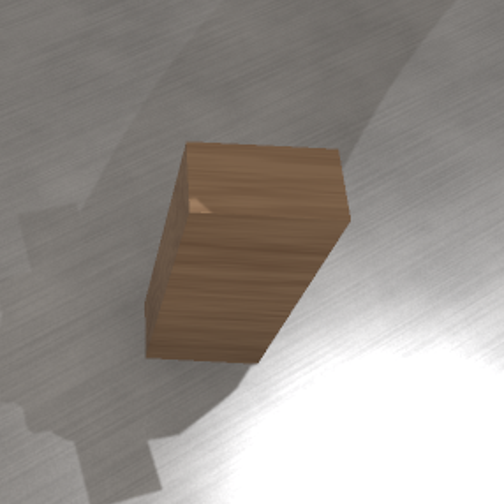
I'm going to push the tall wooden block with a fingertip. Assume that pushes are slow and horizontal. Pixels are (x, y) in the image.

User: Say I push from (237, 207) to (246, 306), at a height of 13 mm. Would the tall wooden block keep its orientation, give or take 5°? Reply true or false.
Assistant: false
